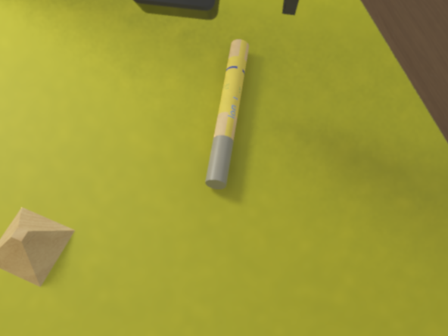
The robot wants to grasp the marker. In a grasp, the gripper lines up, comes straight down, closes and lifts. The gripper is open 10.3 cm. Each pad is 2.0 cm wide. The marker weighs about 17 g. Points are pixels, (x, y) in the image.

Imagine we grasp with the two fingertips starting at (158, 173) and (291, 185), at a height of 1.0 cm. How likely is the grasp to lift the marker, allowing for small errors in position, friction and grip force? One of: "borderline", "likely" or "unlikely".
borderline
